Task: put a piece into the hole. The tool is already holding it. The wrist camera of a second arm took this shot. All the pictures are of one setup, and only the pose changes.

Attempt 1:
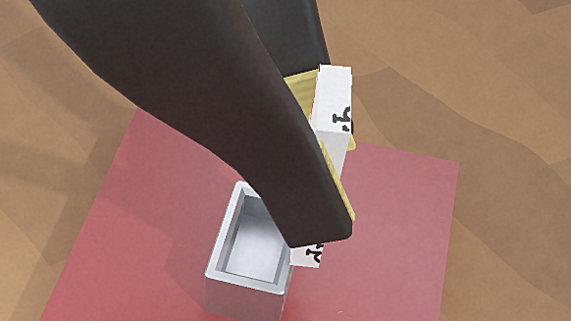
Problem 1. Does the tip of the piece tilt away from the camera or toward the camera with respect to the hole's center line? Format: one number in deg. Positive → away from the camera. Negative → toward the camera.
0.0
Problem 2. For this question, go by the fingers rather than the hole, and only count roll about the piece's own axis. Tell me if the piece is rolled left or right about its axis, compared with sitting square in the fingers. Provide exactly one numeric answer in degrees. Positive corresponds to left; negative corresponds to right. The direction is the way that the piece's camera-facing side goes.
0.0
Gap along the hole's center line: 3 mm

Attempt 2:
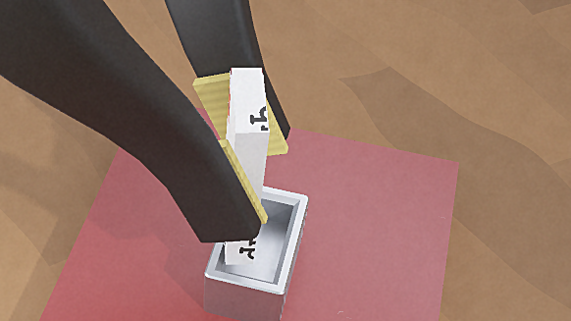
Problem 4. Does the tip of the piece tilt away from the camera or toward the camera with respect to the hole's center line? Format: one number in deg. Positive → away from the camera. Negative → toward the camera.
0.0
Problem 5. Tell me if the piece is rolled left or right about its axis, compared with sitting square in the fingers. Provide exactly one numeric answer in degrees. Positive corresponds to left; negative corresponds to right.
-17.4
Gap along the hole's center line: 0 mm

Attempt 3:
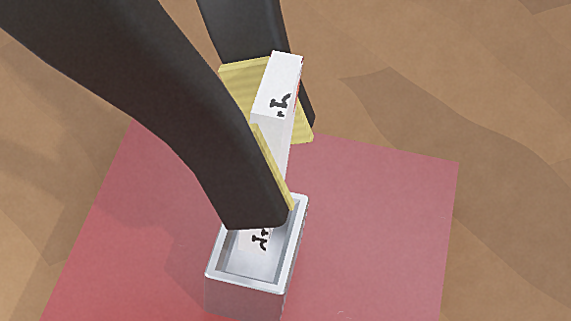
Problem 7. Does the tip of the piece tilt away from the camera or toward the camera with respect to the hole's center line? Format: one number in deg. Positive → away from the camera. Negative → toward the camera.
0.0
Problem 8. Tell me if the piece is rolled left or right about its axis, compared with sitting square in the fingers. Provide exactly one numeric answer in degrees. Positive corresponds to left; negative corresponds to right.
0.0
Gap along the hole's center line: 4 mm

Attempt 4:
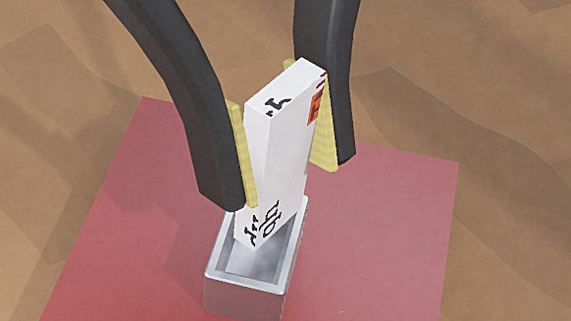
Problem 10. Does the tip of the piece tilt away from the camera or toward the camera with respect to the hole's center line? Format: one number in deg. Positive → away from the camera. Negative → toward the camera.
0.0
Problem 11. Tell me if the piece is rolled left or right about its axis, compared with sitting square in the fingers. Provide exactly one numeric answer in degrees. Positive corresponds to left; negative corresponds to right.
-18.9
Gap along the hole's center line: 0 mm

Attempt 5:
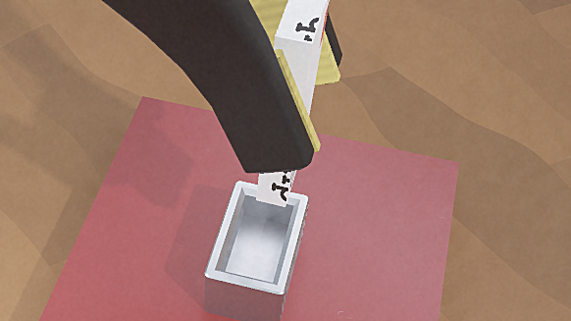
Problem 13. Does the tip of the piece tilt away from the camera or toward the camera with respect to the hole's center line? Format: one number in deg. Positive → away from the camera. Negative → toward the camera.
0.0
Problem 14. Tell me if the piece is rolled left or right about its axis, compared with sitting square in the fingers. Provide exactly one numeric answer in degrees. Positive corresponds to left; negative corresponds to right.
0.0
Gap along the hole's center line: 20 mm

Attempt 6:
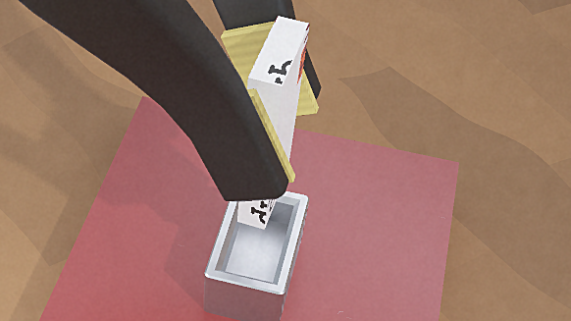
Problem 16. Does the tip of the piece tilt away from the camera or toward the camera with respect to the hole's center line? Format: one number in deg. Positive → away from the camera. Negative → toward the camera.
1.2
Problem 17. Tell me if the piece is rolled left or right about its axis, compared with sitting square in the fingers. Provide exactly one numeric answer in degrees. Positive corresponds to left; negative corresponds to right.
2.2
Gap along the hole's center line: 10 mm

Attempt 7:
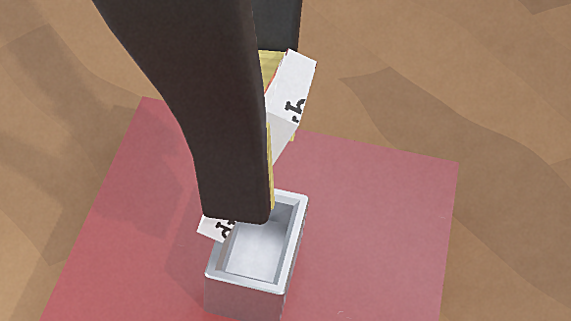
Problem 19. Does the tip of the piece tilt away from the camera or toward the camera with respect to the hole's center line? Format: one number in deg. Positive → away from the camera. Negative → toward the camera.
3.3
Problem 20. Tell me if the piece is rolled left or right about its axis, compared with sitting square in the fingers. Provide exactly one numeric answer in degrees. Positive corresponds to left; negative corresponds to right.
0.0
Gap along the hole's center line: 6 mm

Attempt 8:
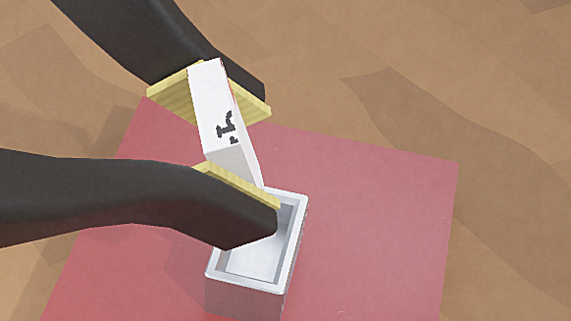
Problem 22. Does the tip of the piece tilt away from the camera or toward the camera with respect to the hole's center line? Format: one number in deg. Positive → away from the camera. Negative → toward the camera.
17.0
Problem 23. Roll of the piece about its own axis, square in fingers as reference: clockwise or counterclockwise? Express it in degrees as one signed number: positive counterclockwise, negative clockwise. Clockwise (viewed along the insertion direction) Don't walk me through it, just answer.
7.3
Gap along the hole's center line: 13 mm
